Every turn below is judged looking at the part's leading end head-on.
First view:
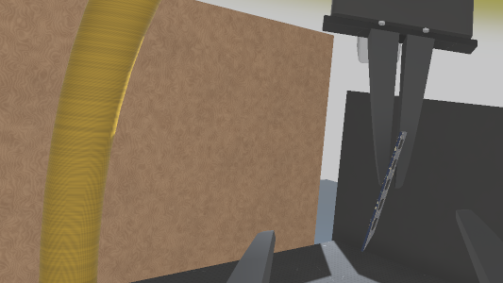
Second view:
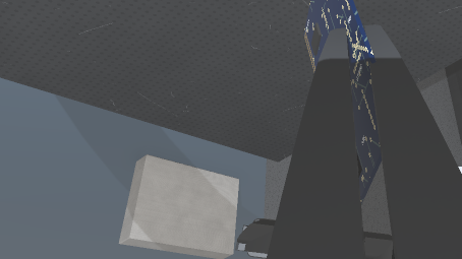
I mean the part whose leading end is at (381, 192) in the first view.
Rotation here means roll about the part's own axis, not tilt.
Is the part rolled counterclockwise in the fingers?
No
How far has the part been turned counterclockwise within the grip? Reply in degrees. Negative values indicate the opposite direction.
-11.3
